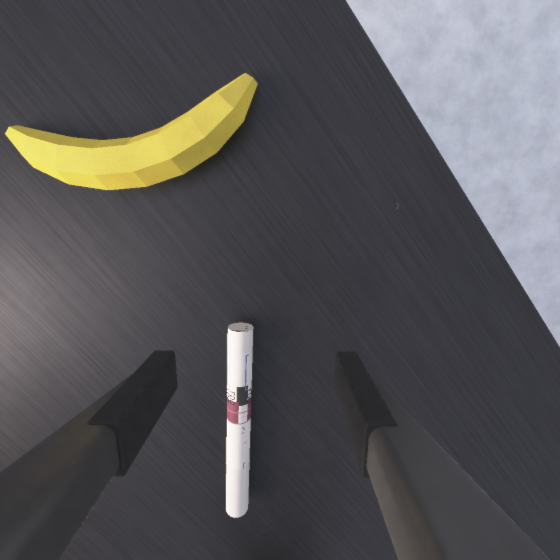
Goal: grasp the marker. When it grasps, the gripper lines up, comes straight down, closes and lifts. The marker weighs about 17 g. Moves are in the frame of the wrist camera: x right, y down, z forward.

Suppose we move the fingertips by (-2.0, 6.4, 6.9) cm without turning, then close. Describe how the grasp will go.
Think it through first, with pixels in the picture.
Open fingertips: (183, 436) and (284, 436)
Their height above the table: 1.9 cm
Way in: clear.
Between the pads: nothing. They close 0.3 cm short of it.
Answer: The fingers miss it, and close on air.

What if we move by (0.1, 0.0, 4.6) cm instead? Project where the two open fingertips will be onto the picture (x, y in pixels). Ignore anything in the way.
(207, 345) and (321, 345)

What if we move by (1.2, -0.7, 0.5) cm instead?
(208, 350) and (360, 350)
